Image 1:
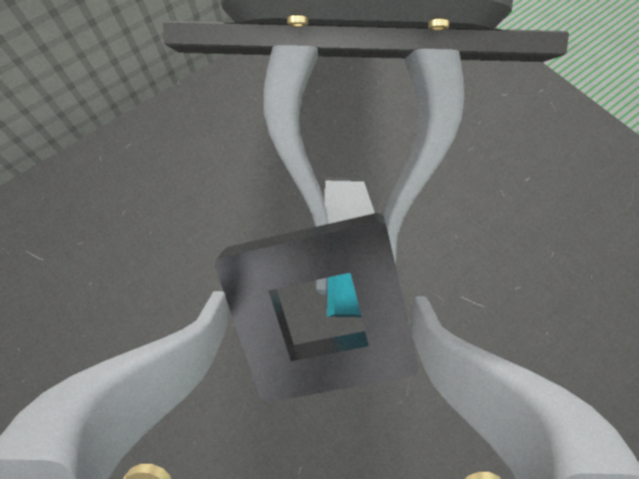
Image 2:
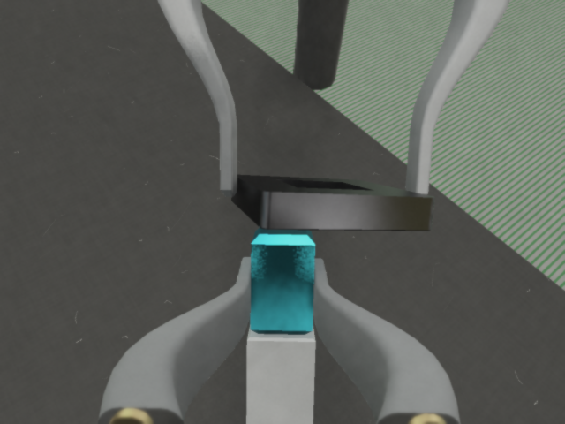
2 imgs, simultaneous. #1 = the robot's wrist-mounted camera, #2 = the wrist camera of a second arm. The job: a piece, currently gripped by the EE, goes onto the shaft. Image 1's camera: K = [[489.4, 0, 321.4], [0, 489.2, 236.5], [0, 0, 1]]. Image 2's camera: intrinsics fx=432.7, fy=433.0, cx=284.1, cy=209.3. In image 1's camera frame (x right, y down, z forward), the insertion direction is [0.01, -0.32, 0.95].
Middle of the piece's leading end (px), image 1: (321, 304)
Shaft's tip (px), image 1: (357, 294)
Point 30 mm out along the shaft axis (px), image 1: (366, 356)
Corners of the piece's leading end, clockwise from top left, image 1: (220, 248), (383, 210), (416, 357), (267, 385)
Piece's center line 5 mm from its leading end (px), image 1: (320, 313)
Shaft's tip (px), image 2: (283, 230)
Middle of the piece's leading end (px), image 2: (320, 214)
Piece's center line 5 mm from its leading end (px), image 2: (321, 195)
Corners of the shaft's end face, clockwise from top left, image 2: (261, 225), (305, 226), (307, 235), (259, 234)
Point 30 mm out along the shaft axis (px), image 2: (285, 114)
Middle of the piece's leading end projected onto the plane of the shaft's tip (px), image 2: (319, 230)
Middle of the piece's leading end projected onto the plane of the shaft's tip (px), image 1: (321, 296)
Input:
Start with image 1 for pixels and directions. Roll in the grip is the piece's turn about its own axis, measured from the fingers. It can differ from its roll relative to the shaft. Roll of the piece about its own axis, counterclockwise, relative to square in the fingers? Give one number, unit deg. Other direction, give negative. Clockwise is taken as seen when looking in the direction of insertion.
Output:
+16
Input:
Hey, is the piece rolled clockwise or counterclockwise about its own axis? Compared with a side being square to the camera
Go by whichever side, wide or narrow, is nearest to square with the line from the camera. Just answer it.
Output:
Counterclockwise
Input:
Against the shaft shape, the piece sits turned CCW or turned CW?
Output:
CCW
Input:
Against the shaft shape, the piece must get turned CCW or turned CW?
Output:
CW
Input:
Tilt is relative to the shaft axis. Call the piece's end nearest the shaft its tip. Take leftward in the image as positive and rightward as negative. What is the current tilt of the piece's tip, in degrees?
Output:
-3°
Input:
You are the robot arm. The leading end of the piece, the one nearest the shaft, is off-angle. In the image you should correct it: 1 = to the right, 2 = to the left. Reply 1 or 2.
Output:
2
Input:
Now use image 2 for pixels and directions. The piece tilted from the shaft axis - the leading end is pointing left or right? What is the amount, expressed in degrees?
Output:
Left, 3°
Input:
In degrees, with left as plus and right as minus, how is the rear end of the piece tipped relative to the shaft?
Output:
-3°
